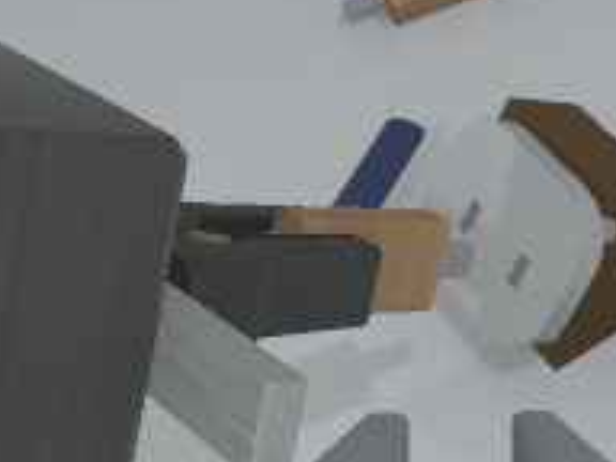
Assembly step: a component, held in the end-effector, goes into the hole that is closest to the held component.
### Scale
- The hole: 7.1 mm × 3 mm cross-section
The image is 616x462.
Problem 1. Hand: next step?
Turn the component 18° clockwise, as seen from its back end. Move the component 2 mm down in the image and 2 mm farther from the camera. Then push it straight in.
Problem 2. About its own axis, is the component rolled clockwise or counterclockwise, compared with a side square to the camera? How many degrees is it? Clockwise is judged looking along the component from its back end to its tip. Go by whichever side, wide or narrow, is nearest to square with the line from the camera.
Can't tell exactly from this view: probably between 36° clockwise and 3° clockwise. A closer look or another angle would help.
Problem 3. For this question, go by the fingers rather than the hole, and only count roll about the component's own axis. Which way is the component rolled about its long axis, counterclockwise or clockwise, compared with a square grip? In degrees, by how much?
Unclear from this view: probably between 12° clockwise and 21° counterclockwise. A closer look or another angle would help.
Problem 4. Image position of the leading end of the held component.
(468, 259)
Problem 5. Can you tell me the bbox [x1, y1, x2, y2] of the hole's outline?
[505, 250, 530, 289]
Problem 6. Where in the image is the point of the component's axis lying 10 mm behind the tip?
(427, 260)
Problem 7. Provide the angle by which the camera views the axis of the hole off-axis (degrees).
45
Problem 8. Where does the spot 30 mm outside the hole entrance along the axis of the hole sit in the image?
(398, 272)
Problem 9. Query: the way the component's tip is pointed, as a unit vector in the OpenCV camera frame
[0.72, 0.05, 0.69]
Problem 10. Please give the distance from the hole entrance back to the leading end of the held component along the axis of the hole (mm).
14
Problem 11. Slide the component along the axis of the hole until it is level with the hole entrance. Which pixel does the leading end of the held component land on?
(524, 259)
